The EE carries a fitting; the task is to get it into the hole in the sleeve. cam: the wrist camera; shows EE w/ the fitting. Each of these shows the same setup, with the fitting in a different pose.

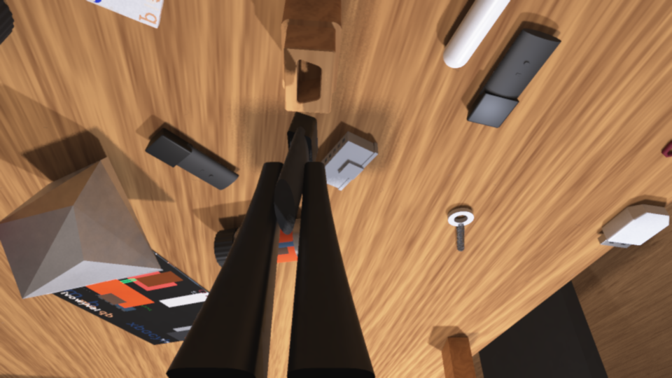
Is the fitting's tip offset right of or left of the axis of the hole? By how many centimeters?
right, 0.07 cm

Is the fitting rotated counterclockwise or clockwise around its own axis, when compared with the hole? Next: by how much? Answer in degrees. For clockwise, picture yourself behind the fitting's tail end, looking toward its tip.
counterclockwise, 6°
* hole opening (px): (308, 83)
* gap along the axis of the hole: 1.35 cm

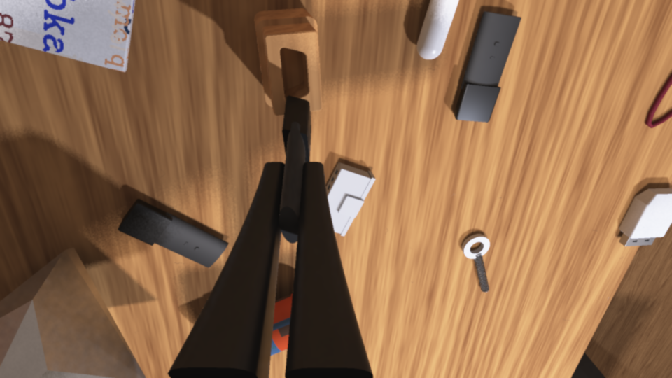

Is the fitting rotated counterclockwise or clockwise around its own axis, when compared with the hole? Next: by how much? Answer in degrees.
0°
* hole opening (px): (295, 75)
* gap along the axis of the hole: 0.39 cm

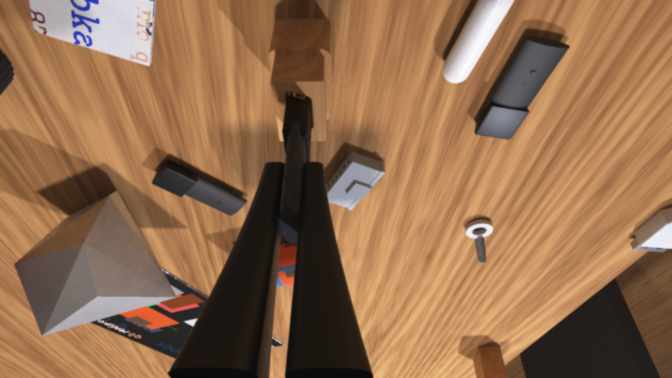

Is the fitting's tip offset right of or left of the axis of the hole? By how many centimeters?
0.00 cm

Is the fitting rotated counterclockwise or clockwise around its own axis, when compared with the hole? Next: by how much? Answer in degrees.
0°
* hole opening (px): (299, 113)
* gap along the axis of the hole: 0.07 cm

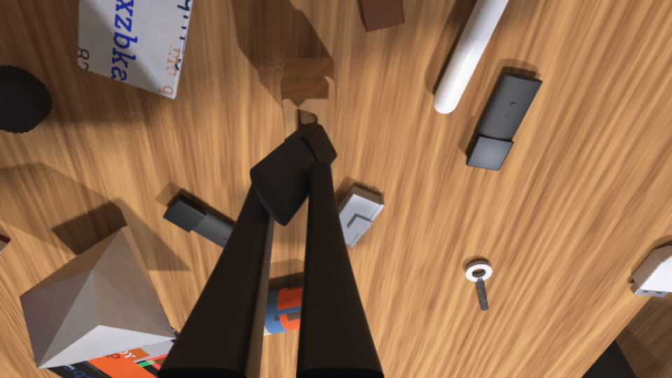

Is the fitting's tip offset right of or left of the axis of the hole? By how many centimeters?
right, 0.56 cm

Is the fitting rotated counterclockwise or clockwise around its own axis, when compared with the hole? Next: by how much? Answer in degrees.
counterclockwise, 30°
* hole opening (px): (306, 130)
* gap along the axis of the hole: 1.30 cm
